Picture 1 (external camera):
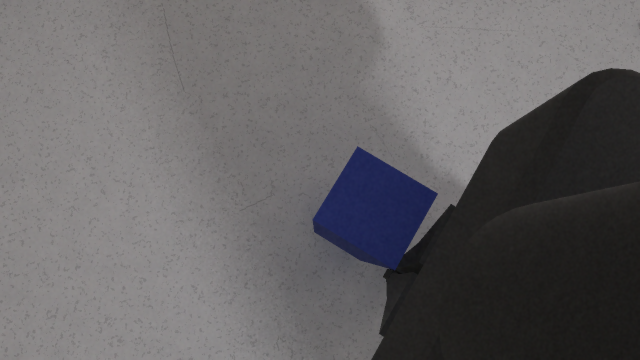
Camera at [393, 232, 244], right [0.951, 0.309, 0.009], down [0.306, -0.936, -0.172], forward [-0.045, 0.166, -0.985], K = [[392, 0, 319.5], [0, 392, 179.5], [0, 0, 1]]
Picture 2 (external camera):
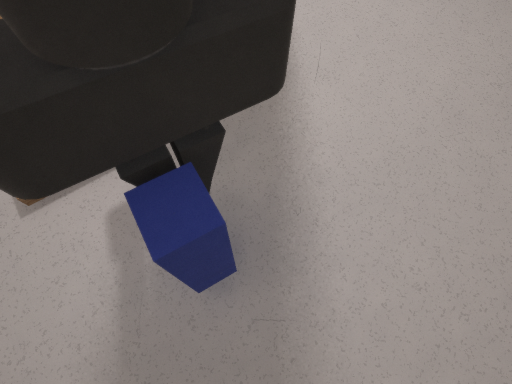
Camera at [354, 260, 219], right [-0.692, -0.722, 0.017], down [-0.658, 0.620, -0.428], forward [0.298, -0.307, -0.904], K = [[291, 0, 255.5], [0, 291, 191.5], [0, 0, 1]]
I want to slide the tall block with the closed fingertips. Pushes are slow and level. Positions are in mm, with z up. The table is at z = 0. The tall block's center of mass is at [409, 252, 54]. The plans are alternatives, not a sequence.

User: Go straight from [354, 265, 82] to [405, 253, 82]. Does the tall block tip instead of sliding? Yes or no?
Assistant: Yes

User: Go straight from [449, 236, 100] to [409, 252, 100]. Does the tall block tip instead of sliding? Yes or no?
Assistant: Yes
